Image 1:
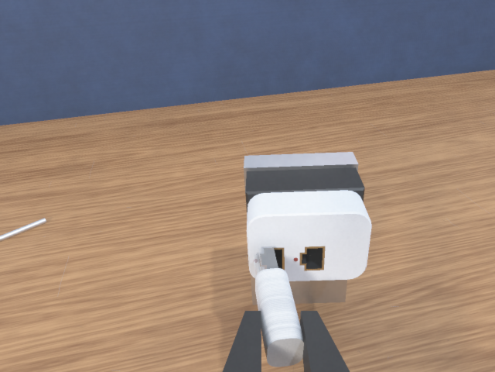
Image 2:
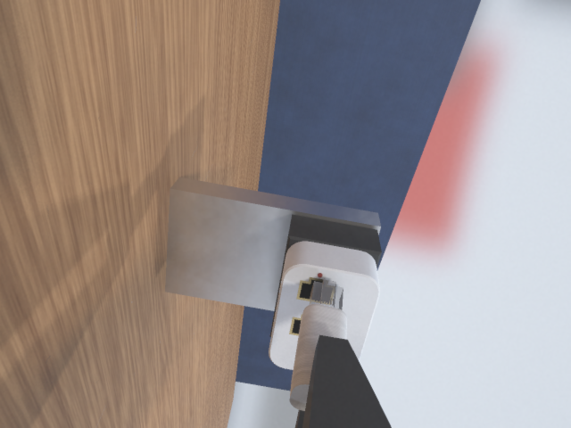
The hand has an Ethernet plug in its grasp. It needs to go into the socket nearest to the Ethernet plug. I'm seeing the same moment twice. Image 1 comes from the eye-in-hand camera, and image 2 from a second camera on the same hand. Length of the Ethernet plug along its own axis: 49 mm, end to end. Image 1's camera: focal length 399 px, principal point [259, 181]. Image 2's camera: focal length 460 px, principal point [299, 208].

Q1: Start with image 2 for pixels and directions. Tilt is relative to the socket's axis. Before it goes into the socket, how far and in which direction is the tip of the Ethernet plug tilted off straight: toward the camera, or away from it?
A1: 7° toward the camera
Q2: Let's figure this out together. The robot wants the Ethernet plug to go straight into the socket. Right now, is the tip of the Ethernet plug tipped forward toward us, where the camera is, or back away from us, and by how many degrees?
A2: Forward toward us, 7 degrees.
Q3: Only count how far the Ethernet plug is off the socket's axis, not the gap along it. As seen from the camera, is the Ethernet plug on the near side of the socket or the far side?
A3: near
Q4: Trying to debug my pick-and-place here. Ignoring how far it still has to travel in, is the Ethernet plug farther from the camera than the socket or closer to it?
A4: Closer
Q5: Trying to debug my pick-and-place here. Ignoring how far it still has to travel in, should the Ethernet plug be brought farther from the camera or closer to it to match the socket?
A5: Farther
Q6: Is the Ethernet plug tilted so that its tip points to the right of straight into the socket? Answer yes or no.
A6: yes
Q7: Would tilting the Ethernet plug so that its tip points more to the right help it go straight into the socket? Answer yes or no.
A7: no
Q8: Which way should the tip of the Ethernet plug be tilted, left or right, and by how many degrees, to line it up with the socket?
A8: Left, 3 degrees
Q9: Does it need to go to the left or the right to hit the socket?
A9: left
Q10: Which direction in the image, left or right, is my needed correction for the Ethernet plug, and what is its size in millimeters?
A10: Left, 4.3 mm
